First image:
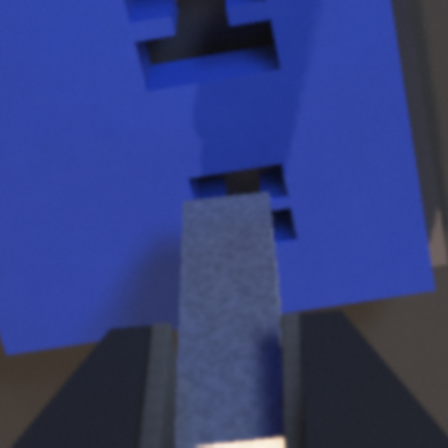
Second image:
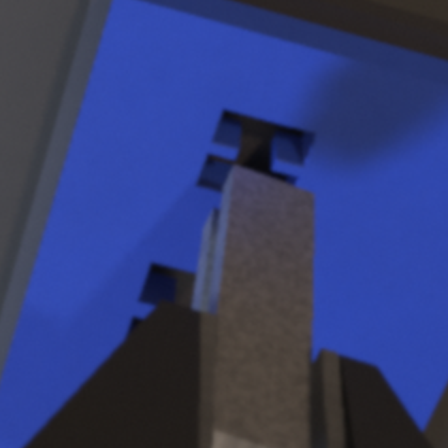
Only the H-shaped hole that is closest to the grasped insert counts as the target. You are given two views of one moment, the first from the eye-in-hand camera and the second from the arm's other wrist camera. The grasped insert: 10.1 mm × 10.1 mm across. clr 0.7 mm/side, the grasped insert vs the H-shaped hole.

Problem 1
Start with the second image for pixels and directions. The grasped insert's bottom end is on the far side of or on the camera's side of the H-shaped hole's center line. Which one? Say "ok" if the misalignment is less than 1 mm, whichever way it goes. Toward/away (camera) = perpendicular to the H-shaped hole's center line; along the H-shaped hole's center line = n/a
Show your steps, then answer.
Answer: The second image: leading end at (258, 211), H-shaped hole at (255, 160)
The first image: leading end at (230, 232), H-shaped hole at (243, 210)
Let g be the gap along the axis, d the offset away from the second image's camera, and s the offset to the right in the second image
s ≈ 0.5 mm
In the second image it looks 5.9 mm out along the axis: 0.57 g + 0.82 d = 5.9
In the first image it looks 2.6 mm out along the axis: 0.59 g - 0.72 d + 0.36 s = 2.6
Solving: g = 7.0 mm, d = 2.4 mm
So: far side
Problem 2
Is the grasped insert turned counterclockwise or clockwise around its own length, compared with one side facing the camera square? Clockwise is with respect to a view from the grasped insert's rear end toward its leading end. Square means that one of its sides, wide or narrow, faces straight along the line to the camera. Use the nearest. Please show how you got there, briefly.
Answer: Across its leading end, its midline runs from (218, 196) to (298, 225)
Square to the camera, that would run from (215, 207) to (301, 214)
So it's rolled about 18° clockwise
So: clockwise
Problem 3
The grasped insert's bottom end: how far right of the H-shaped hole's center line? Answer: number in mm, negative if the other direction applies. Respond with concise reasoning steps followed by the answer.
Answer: Leading end at (258, 211), H-shaped hole at (255, 160)
Gap along the axis ≈ 6.9 mm
Pushed straight in, it lands at (259, 176)
Its miss has a component of 3.9 px right
Scale that way ≈ 8.23 px/mm
Offset = 3.9 / 8.23 = 0.5 mm
So: 0.5
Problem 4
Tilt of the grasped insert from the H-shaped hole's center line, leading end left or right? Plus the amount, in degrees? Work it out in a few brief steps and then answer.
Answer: Leading end at (258, 211)
30 mm back along its center line: (242, 409)
If it were straight, that would be at (254, 405)
The difference has a component of 12.2 px left
At about 10.56 px/mm, that's 12.2 / 10.56 = 1.2 mm
Its rear end leans asin(1.2 / 30) = 2° that way, so its leading end points right
So: right, 2 degrees
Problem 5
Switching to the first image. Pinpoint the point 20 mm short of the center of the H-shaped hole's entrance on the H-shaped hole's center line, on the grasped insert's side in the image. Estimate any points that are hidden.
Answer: (243, 321)
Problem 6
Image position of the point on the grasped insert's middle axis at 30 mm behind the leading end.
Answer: (235, 419)
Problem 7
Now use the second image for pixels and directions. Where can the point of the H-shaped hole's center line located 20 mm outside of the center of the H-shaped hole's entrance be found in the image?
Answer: (253, 268)
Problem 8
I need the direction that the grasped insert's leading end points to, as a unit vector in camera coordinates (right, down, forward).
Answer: [0.05, -0.44, 0.90]
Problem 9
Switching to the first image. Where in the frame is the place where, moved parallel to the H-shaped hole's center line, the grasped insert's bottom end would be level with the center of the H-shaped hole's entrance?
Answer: (231, 197)
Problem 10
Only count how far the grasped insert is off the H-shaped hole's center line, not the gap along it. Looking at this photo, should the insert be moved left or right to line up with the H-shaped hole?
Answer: It should be moved right.
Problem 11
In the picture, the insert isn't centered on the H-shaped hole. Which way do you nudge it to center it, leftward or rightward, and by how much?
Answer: Rightward, 1.5 mm
